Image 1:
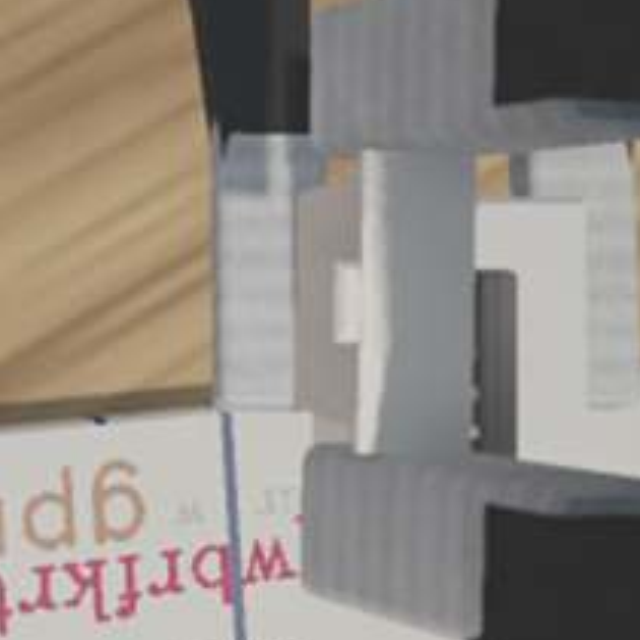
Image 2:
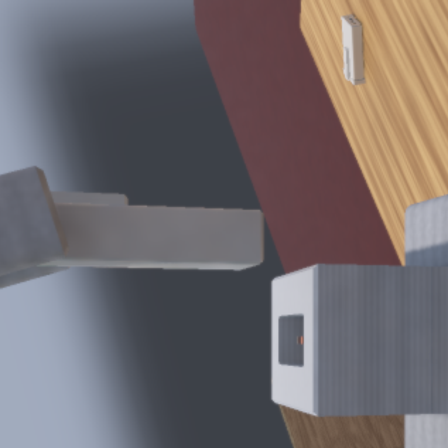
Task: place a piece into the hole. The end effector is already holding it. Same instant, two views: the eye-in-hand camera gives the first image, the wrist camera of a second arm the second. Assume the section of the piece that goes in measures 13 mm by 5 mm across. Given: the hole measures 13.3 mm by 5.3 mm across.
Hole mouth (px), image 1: [476, 374]
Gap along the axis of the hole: 4.8 mm
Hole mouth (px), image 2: [290, 340]
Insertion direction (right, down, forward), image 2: [0.96, 0.00, 0.28]
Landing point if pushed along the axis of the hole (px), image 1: [324, 300]
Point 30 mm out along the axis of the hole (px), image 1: [607, 397]
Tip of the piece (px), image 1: [335, 300]
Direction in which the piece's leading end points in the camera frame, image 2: [0.96, 0.00, 0.28]
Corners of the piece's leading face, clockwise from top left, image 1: [297, 191], [379, 193], [374, 409], [292, 407]
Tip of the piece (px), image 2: [252, 241]
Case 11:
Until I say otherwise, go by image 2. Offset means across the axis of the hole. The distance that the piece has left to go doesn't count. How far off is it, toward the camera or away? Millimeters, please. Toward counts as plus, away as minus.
+4.2 mm
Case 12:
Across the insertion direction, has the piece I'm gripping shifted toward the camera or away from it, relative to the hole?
It has shifted toward the camera.
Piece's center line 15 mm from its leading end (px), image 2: [94, 237]
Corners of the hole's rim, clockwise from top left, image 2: [278, 316], [303, 313], [303, 367], [278, 364]
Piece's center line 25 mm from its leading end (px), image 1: [411, 302]
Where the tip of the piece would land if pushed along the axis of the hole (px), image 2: [299, 243]
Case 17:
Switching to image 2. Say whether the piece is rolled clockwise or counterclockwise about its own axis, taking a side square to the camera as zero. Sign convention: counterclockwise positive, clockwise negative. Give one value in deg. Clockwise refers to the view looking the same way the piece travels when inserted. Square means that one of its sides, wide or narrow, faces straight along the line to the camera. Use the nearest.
4.3
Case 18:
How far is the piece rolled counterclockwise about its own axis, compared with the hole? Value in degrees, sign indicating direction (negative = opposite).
-1.4
